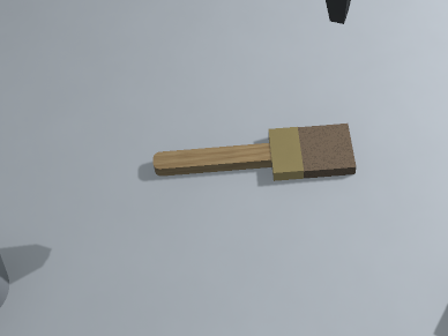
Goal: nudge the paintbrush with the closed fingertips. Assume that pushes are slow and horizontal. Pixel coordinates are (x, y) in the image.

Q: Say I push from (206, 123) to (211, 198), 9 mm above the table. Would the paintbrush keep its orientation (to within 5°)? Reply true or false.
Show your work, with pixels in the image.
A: In the image, it goes mostly down.
The center of mass is at (272, 154).
The push's line passes left of the center of mass.
Pushing down, left of the center of mass, turns it counterclockwise.
Answer: false
